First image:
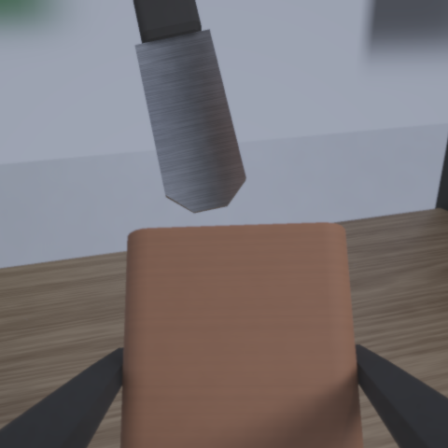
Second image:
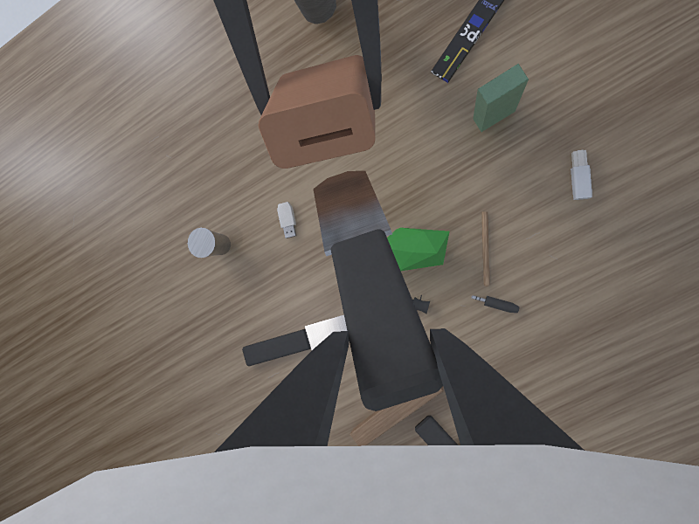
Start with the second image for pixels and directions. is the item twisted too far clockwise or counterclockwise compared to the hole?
counterclockwise

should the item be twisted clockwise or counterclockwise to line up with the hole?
clockwise

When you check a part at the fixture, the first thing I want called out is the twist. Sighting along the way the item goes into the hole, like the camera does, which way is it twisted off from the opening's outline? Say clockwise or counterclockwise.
counterclockwise

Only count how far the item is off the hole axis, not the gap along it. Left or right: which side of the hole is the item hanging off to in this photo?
right

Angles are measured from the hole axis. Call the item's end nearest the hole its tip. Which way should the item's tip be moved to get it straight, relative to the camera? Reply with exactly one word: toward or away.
toward

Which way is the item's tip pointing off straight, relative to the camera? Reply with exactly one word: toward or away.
away

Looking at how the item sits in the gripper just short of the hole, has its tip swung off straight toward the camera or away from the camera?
Its tip has swung 6.7° away from the camera.

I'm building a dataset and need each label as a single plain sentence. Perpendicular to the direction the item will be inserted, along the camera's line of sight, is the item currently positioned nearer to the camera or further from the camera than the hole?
It is positioned further from the camera.

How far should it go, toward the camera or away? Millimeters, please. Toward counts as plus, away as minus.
+11.2 mm

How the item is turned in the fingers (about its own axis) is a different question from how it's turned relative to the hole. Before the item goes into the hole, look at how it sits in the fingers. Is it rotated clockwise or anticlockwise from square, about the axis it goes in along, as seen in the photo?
It's rotated anticlockwise from square.

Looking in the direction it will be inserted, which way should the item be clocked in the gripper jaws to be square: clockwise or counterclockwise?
Clockwise

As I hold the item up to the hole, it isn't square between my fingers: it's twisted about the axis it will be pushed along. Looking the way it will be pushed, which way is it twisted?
Counterclockwise

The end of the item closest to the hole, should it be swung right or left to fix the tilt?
It should be swung right.

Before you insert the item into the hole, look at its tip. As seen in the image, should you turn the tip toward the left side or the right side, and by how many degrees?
The right side, 9.3 degrees
